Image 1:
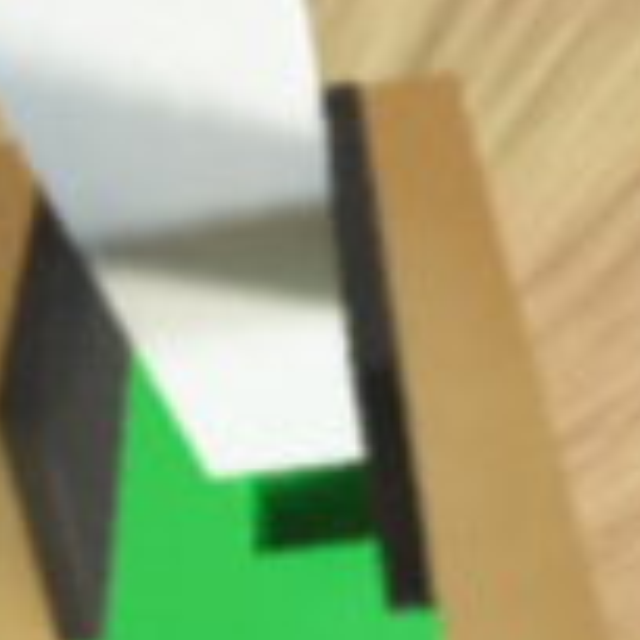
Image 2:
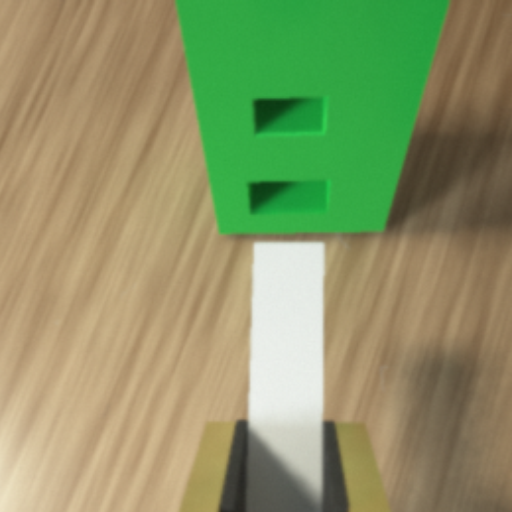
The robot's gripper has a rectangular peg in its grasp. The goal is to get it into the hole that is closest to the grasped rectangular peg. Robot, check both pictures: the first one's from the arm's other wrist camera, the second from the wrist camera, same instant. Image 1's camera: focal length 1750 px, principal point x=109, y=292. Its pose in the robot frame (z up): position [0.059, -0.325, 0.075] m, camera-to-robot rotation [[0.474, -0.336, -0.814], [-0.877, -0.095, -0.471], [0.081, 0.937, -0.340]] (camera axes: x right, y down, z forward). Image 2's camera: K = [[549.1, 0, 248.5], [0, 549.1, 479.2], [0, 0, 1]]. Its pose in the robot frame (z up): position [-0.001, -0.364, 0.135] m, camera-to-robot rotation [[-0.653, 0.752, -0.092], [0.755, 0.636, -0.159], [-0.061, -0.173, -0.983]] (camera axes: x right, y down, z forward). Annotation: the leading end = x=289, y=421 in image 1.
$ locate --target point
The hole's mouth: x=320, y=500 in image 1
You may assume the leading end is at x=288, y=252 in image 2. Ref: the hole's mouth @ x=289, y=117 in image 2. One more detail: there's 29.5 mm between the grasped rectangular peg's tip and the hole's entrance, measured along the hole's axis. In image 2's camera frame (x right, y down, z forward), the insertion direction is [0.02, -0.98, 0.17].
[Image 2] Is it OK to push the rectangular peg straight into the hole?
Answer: Yes. It's lined up and straight, so push it straight in.
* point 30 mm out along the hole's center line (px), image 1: x=289, y=418
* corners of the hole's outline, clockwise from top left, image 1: x=242, y=465, x=389, y=447, x=401, y=535, x=251, y=553
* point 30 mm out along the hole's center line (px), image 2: x=287, y=255
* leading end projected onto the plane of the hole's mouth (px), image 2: x=290, y=117
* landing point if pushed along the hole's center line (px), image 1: x=319, y=501
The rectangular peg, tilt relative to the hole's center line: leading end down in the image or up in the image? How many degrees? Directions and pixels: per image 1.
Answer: 0°
